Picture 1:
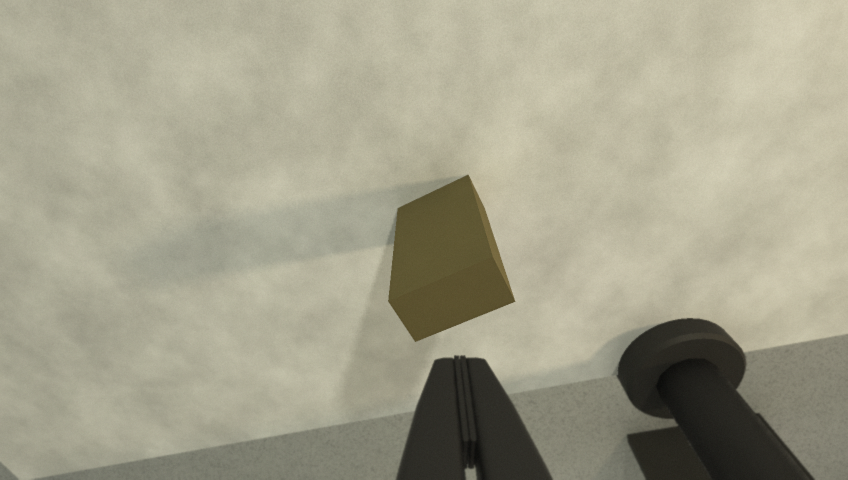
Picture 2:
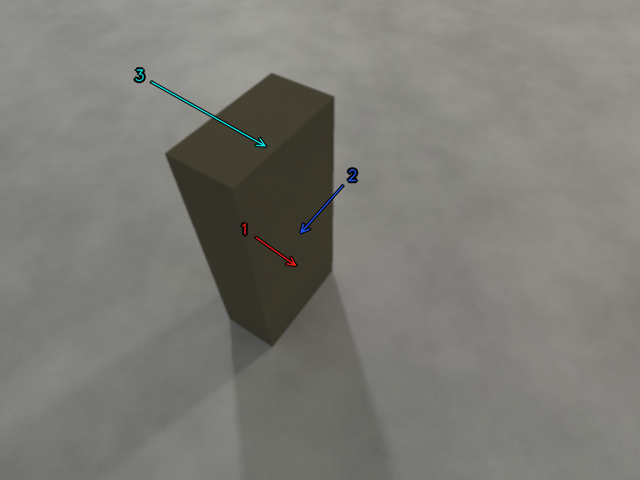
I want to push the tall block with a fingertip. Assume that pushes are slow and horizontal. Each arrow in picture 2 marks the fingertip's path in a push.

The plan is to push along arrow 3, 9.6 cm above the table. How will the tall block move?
It starts to tip over.
